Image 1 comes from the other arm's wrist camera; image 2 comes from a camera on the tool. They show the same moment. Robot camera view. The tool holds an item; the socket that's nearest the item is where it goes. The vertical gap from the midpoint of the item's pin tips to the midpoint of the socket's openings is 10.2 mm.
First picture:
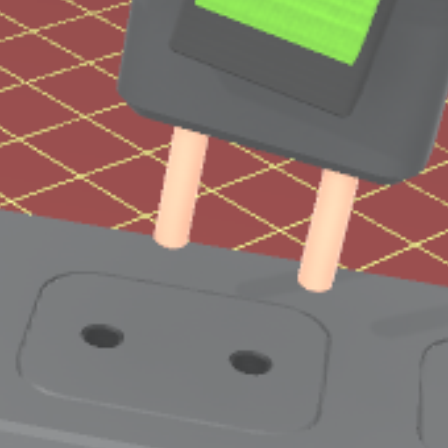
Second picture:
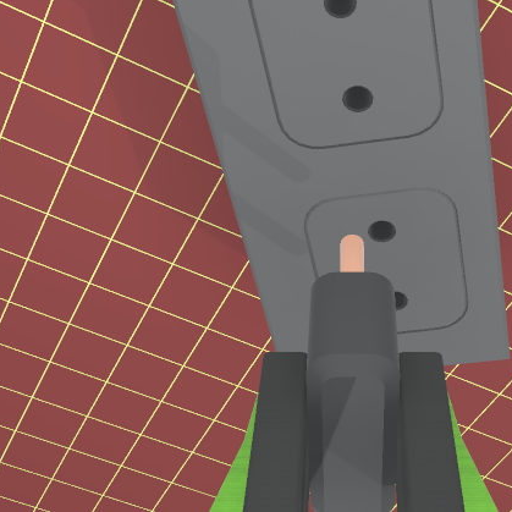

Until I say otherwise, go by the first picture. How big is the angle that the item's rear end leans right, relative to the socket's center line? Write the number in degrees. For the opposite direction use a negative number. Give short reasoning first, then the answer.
Tip at x=241, y=263
20 mm back along its center line: x=272, y=123
If it were straight, that would be at x=266, y=121
The difference has a component of 6.2 px right
At about 8.34 px/mm, that's 6.2 / 8.34 = 0.7 mm
Its rear end leans asin(0.7 / 20) = 2° that way, so its tip points left
So: +2
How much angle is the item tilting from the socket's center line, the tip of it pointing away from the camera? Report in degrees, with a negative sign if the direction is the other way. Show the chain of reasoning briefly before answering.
If it were straight, the item would be seen about 60° from end-on
It's seen about 59° from end-on
Its rear end leans 60 - 59 = 1° towards the camera, so its tip points away from the camera
So: +1
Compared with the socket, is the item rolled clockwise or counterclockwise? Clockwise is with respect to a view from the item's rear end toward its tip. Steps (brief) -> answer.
Across its tip, its midline runs from x=154, y=237 to x=330, y=289
Matched to the socket, that would run from x=151, y=244 to x=332, y=281
So it's rolled about 9° clockwise
So: Clockwise
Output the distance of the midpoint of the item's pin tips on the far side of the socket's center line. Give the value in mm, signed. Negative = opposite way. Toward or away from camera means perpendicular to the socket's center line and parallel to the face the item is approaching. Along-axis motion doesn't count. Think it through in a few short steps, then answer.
The first picture: tip at x=241, y=263, socket at x=176, y=349
The second picture: tip at x=351, y=281, socket at x=388, y=267
Let g be the gap along the axis, d the offset away from the first picture's camera, and s the offset to the right in the first picture
s ≈ 6.3 mm
In the first picture it looks 12.0 mm out along the axis: 0.84 g + 0.54 d - 0.01 s = 12.0
In the second picture it looks -7.2 mm across the axis (right is positive): -0.99 d - 0.14 s = -7.2
Solving: g = 10.3 mm, d = 6.4 mm
So: +6.4
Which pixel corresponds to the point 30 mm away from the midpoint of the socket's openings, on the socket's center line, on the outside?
x=210, y=138
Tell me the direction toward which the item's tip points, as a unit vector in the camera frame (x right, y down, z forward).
[-0.12, 0.80, 0.59]
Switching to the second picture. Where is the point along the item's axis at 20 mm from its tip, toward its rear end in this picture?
x=352, y=353
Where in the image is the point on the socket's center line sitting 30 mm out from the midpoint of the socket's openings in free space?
x=391, y=375
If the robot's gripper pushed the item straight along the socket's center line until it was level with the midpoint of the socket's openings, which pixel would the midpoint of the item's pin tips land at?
x=352, y=248
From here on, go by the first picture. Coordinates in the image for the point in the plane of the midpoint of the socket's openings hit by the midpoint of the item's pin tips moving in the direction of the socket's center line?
x=229, y=330
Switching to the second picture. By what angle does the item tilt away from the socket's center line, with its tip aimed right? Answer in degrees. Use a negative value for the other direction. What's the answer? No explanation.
-1
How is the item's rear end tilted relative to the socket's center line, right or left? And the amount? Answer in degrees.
1 deg right
